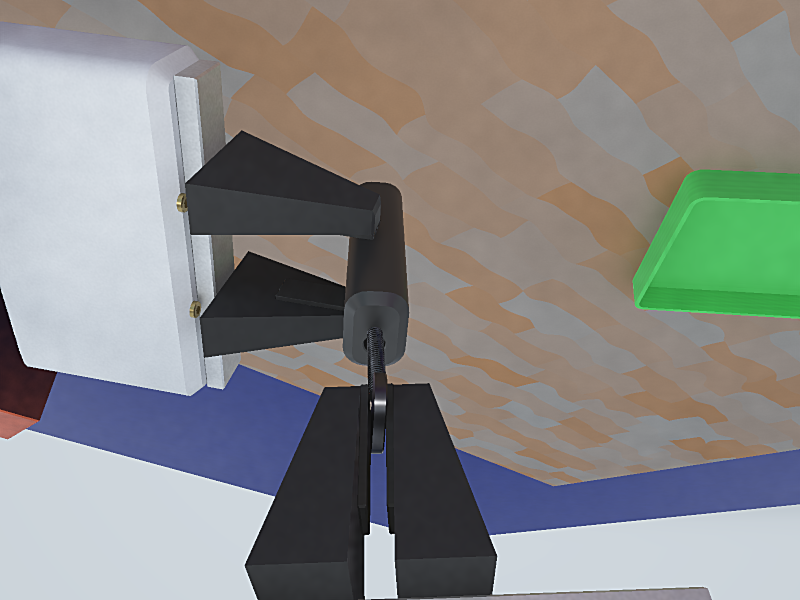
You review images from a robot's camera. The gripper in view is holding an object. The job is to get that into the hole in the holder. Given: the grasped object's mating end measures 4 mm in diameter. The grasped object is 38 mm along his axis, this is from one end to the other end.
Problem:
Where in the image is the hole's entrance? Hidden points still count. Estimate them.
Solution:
x=374, y=345
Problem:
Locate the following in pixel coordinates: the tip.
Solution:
x=374, y=333
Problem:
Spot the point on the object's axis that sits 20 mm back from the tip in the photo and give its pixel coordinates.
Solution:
x=377, y=378
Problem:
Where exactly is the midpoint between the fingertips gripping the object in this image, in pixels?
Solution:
x=378, y=398
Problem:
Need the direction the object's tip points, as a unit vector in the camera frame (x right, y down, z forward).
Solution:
[-0.05, -0.44, 0.90]
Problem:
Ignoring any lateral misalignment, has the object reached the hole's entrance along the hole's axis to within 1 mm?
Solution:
yes
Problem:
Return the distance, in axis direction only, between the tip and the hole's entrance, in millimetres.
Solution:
0.4
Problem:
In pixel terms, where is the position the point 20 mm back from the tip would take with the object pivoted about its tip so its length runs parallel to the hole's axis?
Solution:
x=374, y=389
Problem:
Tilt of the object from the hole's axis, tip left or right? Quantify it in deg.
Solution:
1° left
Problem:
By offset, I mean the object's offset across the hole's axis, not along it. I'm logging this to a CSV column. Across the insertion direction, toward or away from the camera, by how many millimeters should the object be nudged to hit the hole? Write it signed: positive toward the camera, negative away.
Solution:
-3.9
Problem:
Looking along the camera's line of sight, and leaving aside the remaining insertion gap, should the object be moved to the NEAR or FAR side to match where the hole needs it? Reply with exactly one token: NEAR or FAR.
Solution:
FAR
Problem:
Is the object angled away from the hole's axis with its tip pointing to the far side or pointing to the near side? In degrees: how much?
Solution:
8° to the far side
